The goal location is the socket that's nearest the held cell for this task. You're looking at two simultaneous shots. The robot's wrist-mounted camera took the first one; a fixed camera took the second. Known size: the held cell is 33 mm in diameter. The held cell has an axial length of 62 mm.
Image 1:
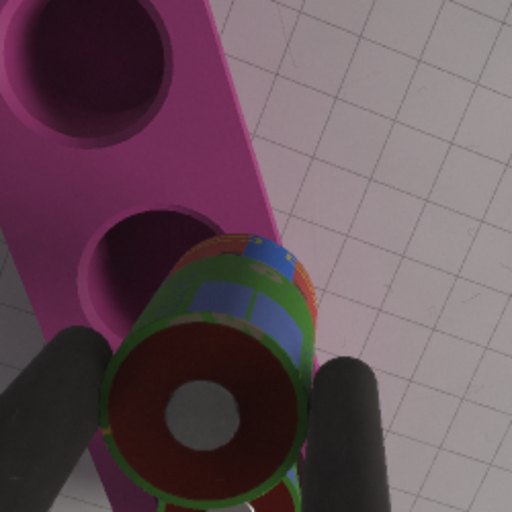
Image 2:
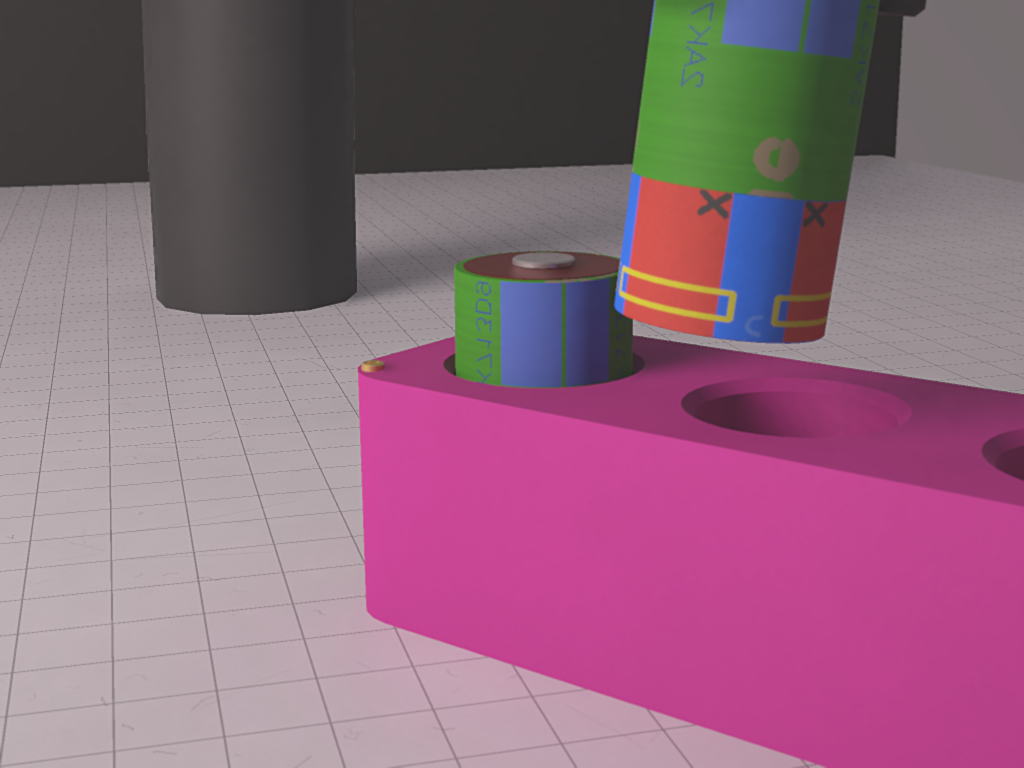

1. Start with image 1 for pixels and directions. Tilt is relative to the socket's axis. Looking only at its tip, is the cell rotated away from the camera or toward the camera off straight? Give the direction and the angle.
Away from the camera, 2°
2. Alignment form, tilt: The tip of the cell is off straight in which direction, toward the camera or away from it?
The tip is off straight by 2° away from the camera.
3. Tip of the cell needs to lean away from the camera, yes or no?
No
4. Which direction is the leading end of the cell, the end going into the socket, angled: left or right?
right
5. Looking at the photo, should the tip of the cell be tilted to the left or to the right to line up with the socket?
To the left.
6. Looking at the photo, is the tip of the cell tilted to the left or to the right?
To the right.
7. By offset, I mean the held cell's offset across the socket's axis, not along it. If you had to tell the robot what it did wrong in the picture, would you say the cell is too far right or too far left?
I'd say it's too far right.
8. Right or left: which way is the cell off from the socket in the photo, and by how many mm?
Right, 17.4 mm
